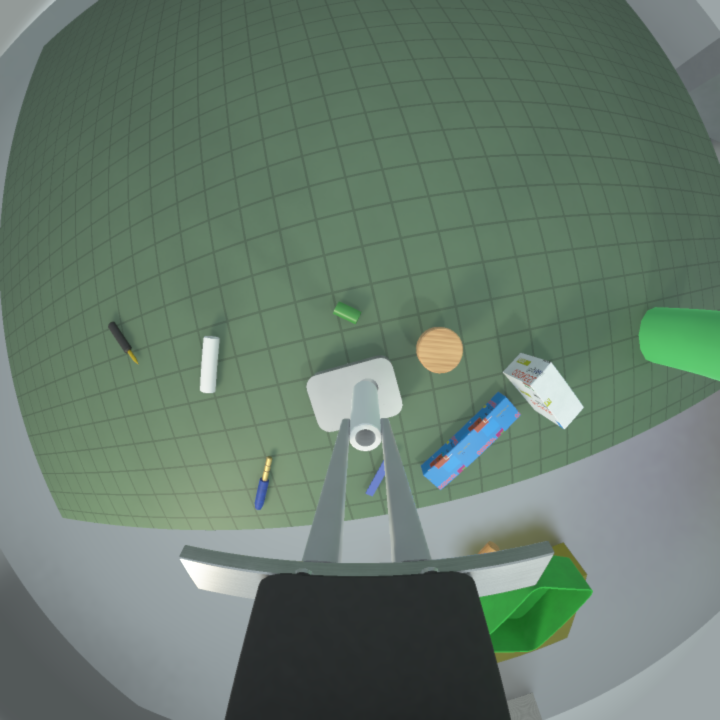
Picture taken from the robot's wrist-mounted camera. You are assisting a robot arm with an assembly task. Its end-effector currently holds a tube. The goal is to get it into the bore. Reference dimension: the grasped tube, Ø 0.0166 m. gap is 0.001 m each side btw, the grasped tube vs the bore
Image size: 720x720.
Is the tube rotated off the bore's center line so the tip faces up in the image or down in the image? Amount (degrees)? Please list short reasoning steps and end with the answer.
Tip at (364, 392)
50 mm back along its center line: (365, 431)
If it were straight, that would be at (362, 416)
The difference has a component of 16.2 px down in the image
At about 1.82 px/mm, that's 16.2 / 1.82 = 8.9 mm
Its rear end leans asin(8.9 / 50) = 10° that way, so its tip points up in the image
So: 10° up
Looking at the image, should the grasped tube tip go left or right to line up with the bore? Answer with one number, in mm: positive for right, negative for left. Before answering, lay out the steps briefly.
Tip at (364, 392), bore at (368, 388)
Gap along the axis ≈ 75.3 mm
Pushed straight in, it lands at (367, 371)
Its miss has a component of 0.7 px left
Scale that way ≈ 1.12 px/mm
Offset = 0.7 / 1.12 = 0.6 mm
So: 0.6
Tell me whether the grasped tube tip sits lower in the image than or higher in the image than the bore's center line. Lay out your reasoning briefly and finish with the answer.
Tip at (364, 392), bore at (368, 388)
Gap along the axis ≈ 75.3 mm
Pushed straight in, it lands at (367, 371)
Its miss has a component of 16.6 px up in the image
Scale that way ≈ 1.1 px/mm
Offset = 16.6 / 1.1 = 15.1 mm
So: Higher
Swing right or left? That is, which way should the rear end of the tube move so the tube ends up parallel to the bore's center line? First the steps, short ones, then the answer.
Tip at (364, 392)
50 mm back along its center line: (365, 431)
If it were straight, that would be at (362, 416)
The difference has a component of 3.3 px right
At about 1.95 px/mm, that's 3.3 / 1.95 = 1.7 mm
Its rear end leans asin(1.7 / 50) = 2° that way, so its tip points left
So: Left
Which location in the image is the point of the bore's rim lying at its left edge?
(357, 388)
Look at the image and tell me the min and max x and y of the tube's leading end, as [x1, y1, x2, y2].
[352, 380, 377, 403]
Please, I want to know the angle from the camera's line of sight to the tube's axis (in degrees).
24
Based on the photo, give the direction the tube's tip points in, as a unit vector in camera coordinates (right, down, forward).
[0.01, -0.32, 0.95]
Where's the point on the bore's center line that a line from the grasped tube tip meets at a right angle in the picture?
(365, 414)
